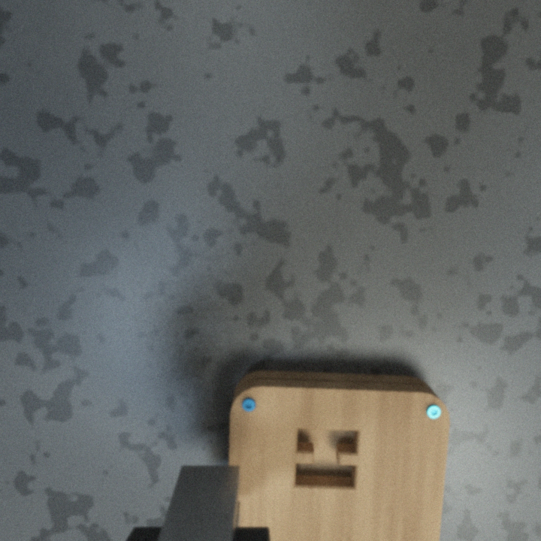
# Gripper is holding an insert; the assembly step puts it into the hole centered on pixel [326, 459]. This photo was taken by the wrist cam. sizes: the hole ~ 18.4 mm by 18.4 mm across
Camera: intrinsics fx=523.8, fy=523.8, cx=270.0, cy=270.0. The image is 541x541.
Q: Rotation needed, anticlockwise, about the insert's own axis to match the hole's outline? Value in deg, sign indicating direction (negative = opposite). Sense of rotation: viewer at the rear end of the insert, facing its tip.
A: -2.2

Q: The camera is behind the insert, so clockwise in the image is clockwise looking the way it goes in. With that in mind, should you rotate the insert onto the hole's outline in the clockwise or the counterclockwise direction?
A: Rotate it in the clockwise direction.

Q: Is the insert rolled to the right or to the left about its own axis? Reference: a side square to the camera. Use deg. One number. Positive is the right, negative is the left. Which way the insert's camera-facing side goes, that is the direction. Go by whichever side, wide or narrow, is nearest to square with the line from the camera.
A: -11.1

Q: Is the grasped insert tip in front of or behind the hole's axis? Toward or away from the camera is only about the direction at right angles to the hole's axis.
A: Behind

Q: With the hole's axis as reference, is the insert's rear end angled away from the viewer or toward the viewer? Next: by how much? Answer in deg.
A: Away, 1.0°

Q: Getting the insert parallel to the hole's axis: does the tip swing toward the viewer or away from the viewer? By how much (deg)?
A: Away, 1.0°

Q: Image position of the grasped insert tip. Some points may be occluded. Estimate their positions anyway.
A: [211, 492]

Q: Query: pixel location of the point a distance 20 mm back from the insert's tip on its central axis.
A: [202, 537]

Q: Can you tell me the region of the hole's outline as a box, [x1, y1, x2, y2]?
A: [295, 429, 358, 488]

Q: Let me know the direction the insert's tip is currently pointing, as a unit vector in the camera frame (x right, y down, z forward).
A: [0.00, -0.16, 0.99]

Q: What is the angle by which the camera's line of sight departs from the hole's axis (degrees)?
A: 28.4°

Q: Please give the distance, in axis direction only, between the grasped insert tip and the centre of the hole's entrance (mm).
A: 8.9 mm

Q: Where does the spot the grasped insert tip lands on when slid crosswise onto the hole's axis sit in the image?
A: [329, 474]

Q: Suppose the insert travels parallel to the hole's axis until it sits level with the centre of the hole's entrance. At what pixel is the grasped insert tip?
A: [214, 475]
